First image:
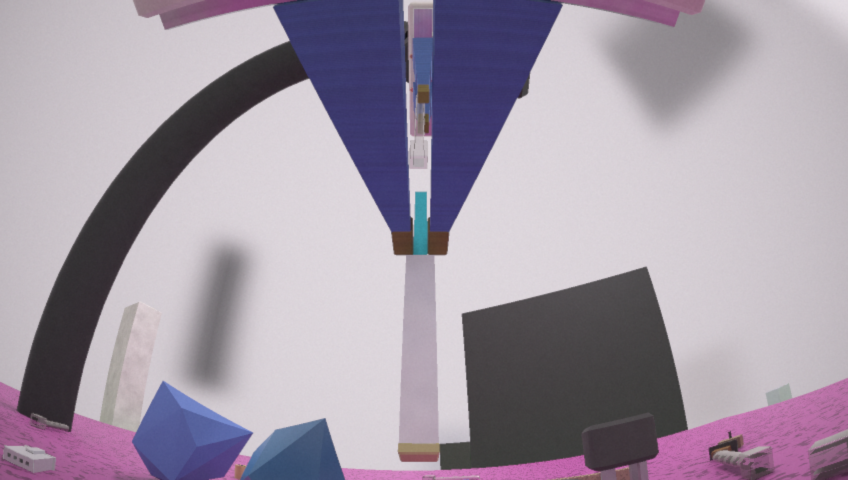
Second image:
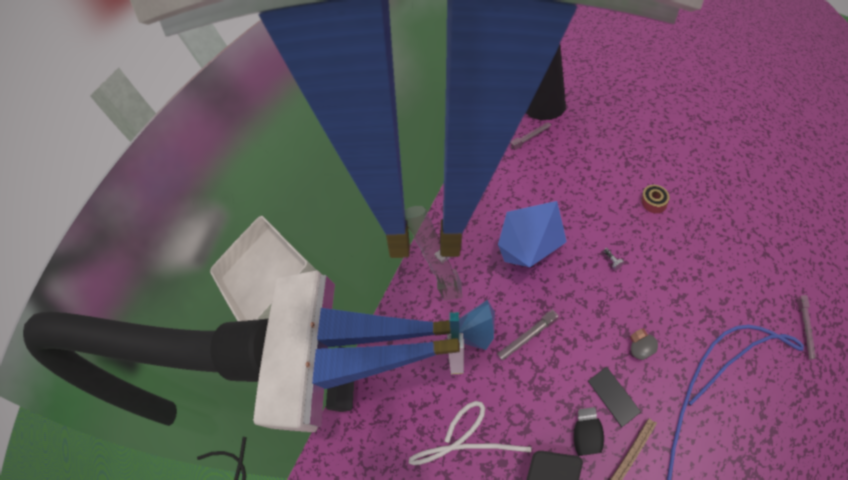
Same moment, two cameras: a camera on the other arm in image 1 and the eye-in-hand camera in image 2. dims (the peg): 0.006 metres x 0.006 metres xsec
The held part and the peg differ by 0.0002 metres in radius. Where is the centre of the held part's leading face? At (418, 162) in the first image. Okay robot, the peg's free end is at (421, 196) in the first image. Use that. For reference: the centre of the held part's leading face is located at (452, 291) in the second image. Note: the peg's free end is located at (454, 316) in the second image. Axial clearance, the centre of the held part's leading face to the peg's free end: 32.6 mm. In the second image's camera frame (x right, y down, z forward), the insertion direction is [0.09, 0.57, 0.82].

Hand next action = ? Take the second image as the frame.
Swing the held part's rear end 10 degrees right, pivoting on its leading end. Move the held part 2 mm to the near side. Then push it straight on.

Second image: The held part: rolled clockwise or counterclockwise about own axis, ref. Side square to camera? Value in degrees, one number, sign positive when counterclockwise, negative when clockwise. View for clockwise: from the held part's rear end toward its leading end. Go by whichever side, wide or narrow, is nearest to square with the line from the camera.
-20
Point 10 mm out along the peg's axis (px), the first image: (421, 185)
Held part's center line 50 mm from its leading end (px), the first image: (419, 114)
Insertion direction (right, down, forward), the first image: [0.00, 0.69, -0.73]
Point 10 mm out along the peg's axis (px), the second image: (453, 310)
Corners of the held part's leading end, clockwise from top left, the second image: (442, 283), (461, 281), (462, 298), (443, 301)
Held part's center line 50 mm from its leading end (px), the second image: (428, 242)
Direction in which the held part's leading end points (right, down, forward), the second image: [0.27, 0.54, 0.80]
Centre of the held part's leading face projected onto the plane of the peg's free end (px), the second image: (454, 314)
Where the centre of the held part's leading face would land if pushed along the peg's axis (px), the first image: (417, 196)
